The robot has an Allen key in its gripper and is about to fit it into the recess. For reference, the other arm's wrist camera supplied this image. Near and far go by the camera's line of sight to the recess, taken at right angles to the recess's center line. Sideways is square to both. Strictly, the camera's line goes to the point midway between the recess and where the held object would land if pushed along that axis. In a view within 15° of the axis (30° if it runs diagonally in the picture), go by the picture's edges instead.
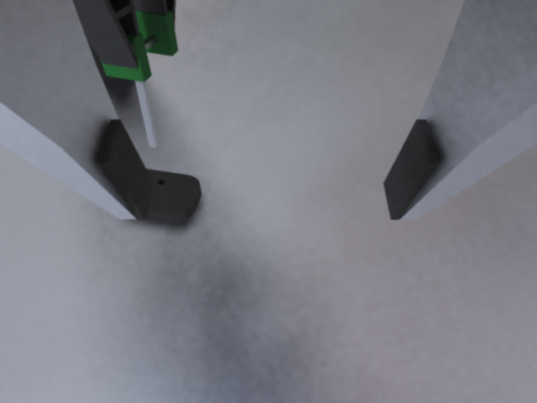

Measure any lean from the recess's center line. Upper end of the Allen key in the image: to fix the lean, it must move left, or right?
left

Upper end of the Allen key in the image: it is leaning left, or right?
right

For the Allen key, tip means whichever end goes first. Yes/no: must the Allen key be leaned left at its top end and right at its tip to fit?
yes
